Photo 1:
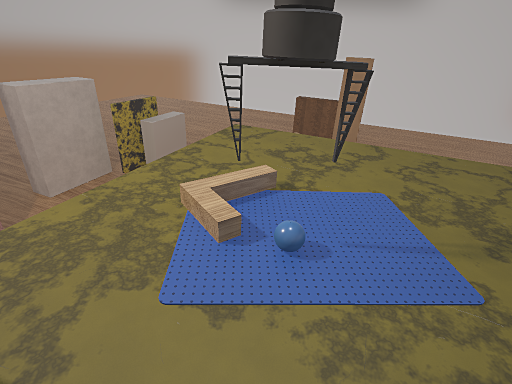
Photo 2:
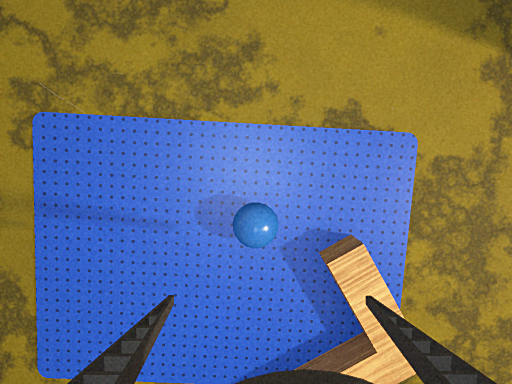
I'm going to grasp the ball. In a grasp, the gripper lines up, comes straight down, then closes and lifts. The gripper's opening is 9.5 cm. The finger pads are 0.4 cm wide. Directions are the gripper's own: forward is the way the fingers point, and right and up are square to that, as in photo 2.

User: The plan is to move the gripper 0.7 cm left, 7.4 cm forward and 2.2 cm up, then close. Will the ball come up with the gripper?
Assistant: Yes.

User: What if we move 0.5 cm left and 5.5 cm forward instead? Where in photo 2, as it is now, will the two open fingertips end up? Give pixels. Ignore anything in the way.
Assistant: [186, 262] and [327, 263]

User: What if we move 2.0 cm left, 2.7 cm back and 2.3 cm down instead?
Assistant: [110, 381] and [338, 380]

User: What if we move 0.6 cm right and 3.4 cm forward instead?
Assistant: [197, 273] and [354, 274]

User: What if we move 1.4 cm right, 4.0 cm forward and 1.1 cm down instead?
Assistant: [213, 287] and [364, 287]
